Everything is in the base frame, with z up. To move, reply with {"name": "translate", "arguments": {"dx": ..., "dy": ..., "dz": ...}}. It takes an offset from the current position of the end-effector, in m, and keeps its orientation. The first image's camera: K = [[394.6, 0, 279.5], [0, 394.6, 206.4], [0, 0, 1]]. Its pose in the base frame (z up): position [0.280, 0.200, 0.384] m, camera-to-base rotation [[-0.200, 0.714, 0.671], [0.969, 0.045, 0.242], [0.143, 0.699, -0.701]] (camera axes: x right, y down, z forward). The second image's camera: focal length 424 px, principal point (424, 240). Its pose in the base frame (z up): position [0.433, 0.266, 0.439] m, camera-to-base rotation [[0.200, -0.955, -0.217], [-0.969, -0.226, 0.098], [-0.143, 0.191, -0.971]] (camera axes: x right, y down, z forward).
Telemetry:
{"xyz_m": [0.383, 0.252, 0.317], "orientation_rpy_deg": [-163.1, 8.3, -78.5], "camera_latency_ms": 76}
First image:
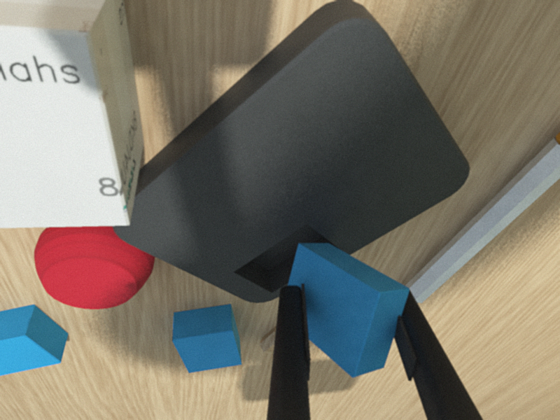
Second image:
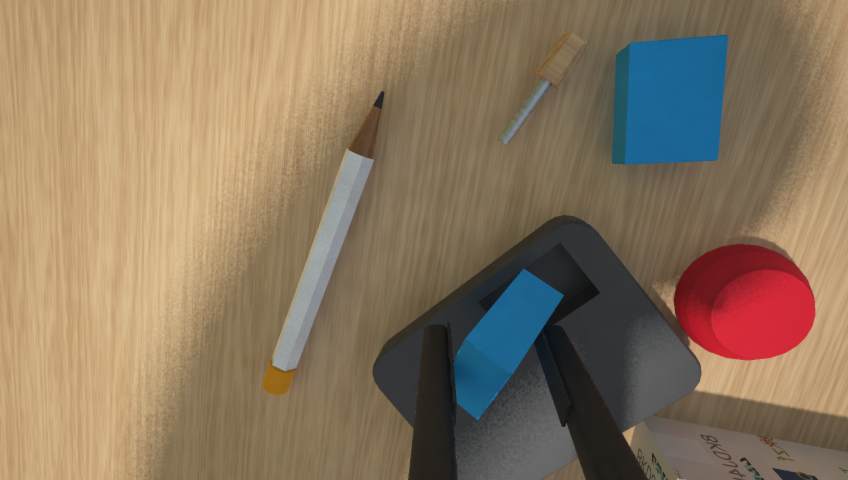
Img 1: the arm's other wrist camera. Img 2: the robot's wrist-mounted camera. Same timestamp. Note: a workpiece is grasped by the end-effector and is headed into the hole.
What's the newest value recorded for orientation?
[-163.1, 8.3, -78.5]
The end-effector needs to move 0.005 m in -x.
{"name": "translate", "arguments": {"dx": -0.005, "dy": 0.000, "dz": 0.000}}
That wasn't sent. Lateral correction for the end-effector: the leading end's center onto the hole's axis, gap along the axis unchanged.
{"name": "translate", "arguments": {"dx": 0.001, "dy": -0.004, "dz": 0.000}}
